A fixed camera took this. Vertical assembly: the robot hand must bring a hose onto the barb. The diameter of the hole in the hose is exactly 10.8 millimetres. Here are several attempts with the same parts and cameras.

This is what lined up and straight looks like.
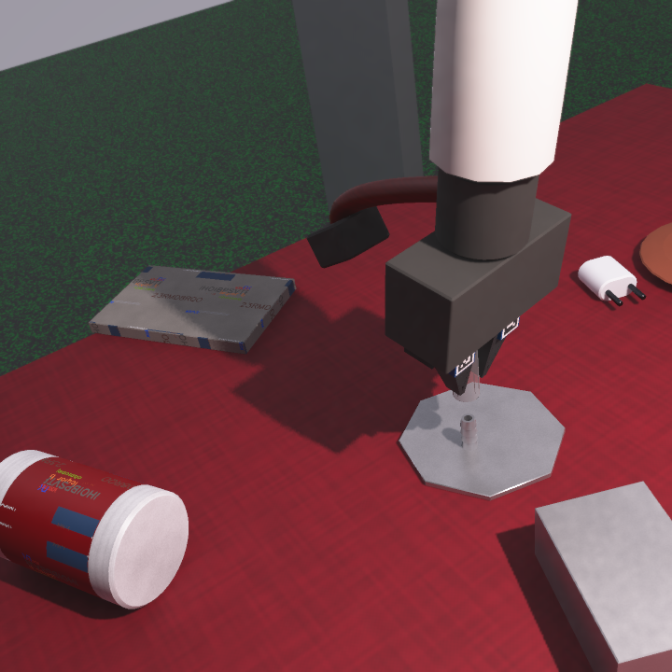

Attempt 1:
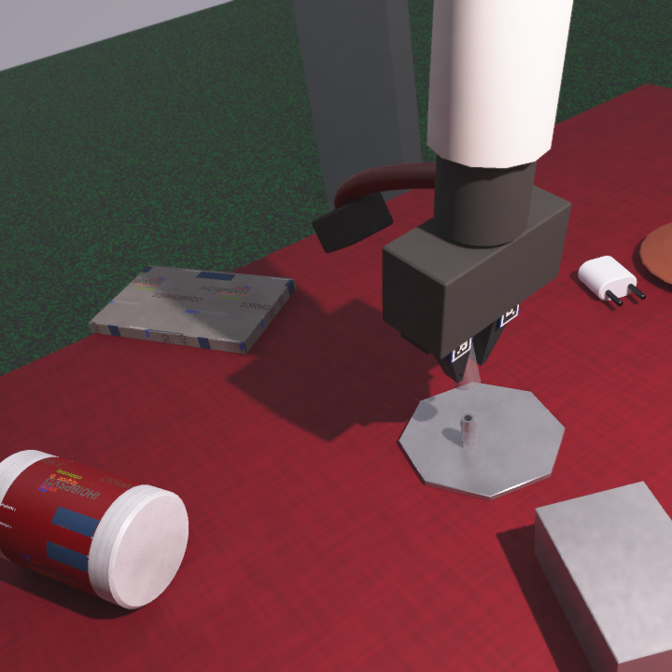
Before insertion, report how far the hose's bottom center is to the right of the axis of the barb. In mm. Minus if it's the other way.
1.0
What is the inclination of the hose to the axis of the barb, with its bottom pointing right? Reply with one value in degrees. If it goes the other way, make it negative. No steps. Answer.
8
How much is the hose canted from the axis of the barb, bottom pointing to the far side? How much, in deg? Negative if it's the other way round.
-12
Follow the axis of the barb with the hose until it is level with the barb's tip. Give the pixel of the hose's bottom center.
x=469, y=413

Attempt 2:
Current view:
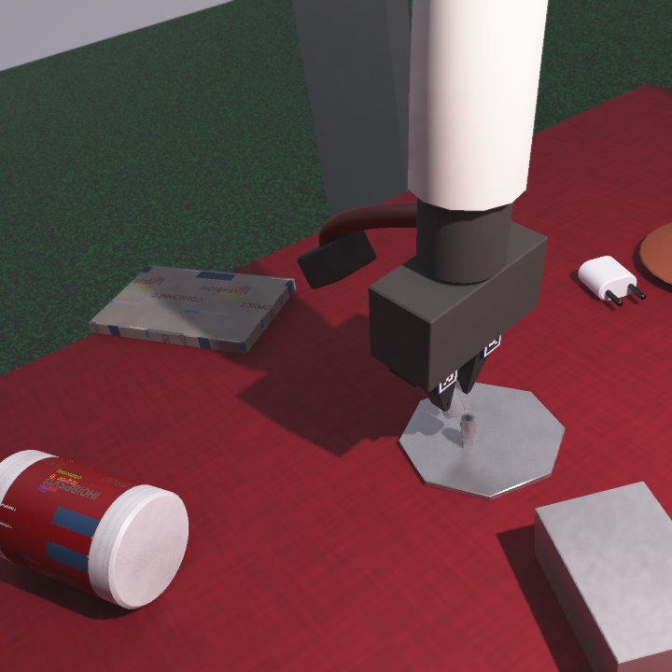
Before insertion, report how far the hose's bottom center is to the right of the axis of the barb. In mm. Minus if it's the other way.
-6.6
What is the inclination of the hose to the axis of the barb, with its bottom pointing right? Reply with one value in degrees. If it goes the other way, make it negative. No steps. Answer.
17
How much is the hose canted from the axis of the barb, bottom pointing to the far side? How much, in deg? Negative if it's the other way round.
-21
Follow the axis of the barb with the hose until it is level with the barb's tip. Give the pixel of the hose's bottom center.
x=457, y=416

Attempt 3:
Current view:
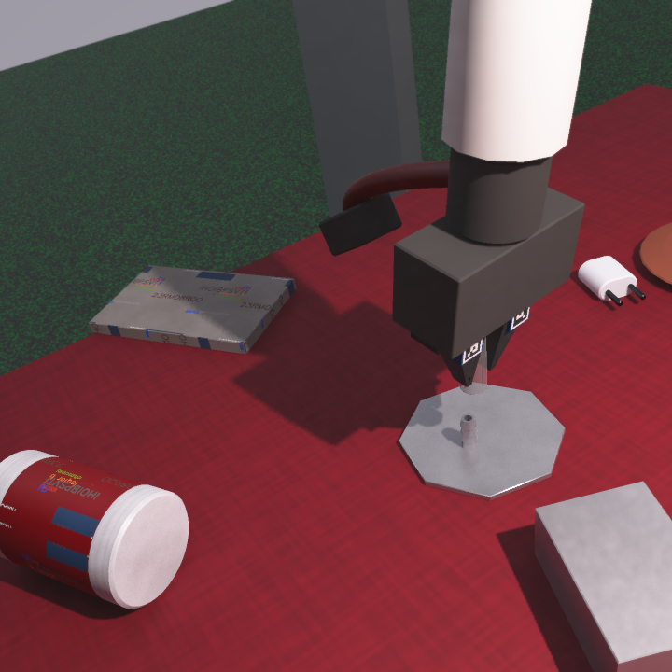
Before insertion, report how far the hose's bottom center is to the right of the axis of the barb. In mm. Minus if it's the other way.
4.6
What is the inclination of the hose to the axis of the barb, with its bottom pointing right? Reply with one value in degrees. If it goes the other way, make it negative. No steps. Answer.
-1
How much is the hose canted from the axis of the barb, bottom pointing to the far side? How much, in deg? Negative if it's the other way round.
-2
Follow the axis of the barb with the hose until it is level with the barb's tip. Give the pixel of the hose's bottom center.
x=475, y=419

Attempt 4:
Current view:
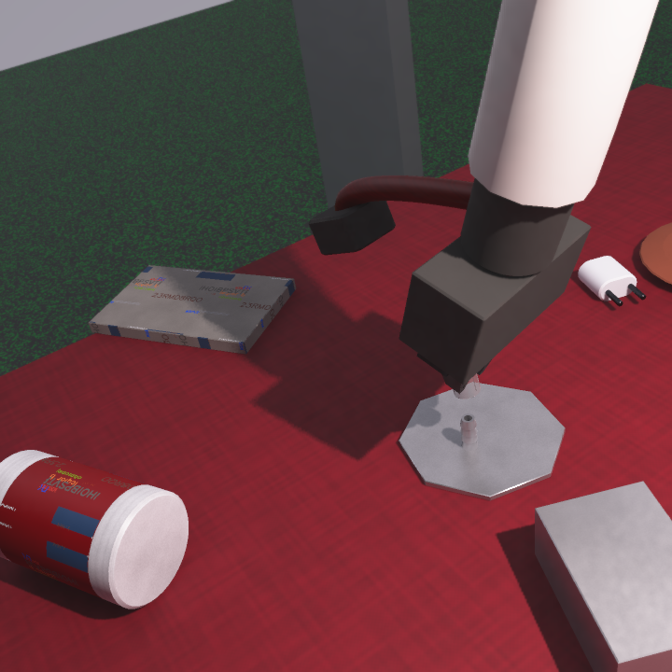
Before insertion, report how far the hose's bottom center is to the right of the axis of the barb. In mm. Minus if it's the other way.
0.8
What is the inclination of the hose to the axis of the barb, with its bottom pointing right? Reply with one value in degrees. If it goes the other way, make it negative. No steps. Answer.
9
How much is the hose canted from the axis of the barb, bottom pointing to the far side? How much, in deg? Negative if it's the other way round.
-6
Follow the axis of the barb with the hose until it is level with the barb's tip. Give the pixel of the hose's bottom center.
x=469, y=416

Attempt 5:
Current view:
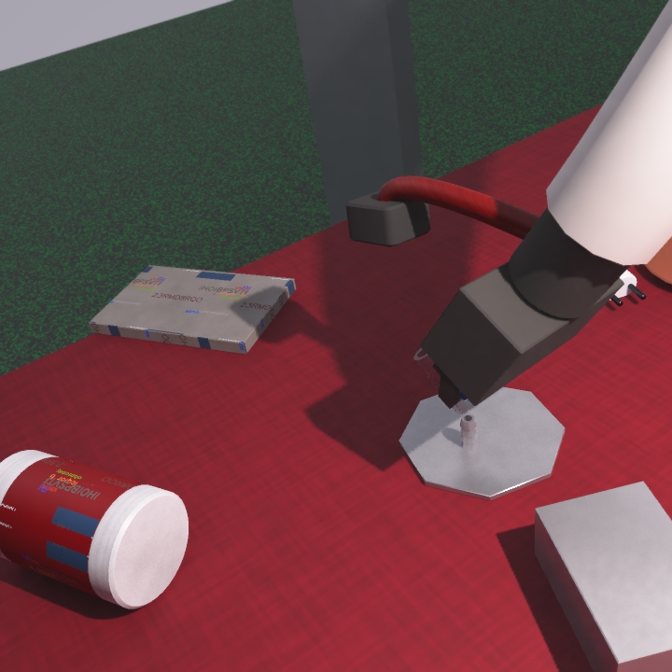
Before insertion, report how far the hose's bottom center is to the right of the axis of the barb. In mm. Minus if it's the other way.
0.0
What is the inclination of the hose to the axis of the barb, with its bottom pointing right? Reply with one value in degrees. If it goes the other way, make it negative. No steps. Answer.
31
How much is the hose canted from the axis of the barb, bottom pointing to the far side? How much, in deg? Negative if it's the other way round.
-12
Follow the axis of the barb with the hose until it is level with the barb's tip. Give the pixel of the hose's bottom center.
x=468, y=418

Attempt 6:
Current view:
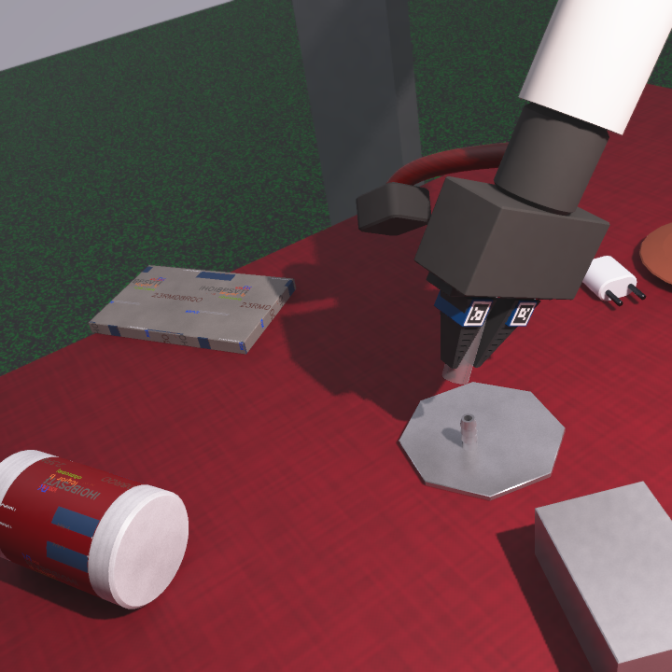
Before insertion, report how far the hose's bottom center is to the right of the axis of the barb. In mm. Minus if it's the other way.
-6.3
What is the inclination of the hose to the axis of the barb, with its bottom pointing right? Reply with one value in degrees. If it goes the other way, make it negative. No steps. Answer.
-19
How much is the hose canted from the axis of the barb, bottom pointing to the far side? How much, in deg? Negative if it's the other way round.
-22
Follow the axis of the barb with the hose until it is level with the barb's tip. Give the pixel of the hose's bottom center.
x=457, y=415

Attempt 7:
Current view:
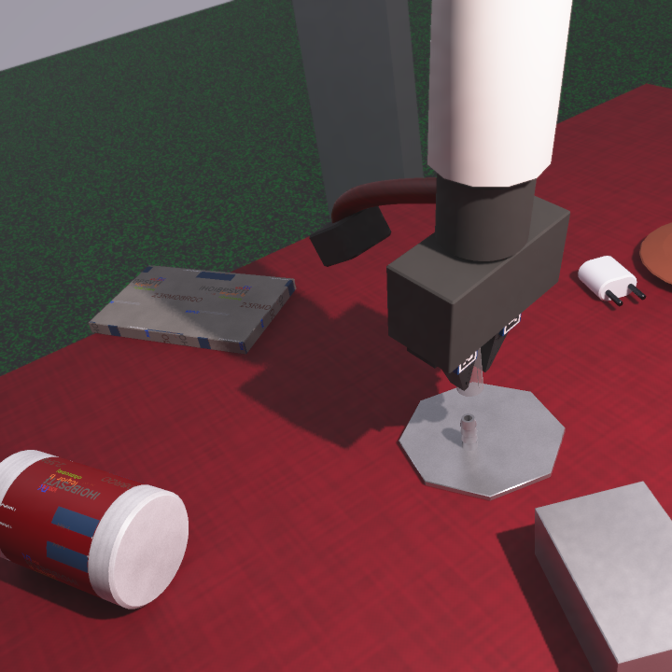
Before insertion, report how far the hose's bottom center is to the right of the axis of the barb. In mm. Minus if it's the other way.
2.5
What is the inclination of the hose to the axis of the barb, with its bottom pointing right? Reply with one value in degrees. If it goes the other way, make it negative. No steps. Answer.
1
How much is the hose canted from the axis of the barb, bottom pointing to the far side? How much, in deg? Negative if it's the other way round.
2
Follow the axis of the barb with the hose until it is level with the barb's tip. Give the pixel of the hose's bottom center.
x=471, y=409
